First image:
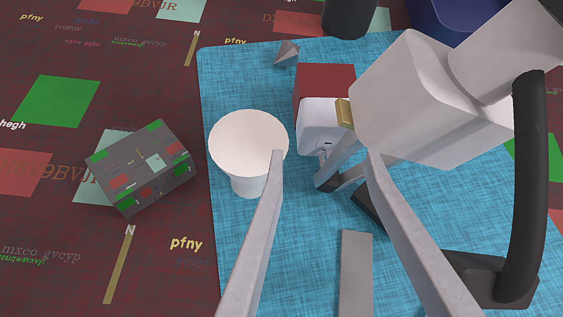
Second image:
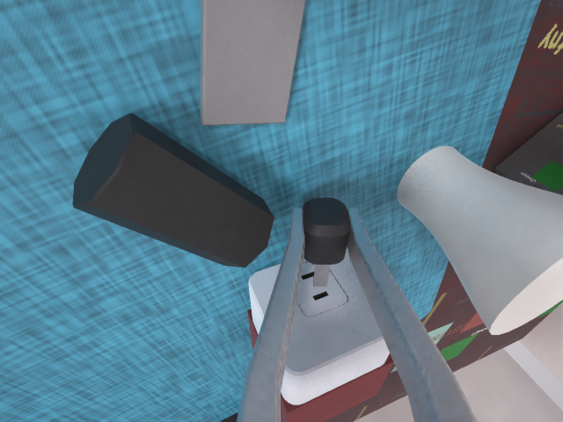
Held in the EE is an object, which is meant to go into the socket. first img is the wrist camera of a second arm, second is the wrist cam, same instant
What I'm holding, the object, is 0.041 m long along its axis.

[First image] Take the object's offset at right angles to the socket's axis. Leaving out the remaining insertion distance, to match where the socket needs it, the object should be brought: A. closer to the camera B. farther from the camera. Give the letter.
A
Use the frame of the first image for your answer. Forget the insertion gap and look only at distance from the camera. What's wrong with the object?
Too far from the camera.
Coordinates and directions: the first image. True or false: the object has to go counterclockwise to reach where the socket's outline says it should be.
True.
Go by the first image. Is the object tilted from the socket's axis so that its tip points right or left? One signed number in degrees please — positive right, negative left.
-0.1
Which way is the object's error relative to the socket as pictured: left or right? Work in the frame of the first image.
Left
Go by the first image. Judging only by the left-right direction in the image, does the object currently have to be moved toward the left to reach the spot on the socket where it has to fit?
No
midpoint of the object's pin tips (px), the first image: (324, 151)
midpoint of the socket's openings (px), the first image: (327, 146)
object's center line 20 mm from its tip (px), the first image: (326, 169)
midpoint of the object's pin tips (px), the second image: (318, 274)
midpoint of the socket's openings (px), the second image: (314, 285)
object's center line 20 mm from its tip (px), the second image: (322, 247)
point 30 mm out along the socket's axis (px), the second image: (319, 243)
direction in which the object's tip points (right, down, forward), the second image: [0.00, 0.74, 0.67]
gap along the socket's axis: 5.1 mm
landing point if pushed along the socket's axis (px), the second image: (317, 281)
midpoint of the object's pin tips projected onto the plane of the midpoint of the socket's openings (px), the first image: (324, 147)
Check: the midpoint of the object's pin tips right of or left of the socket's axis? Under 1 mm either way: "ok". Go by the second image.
right
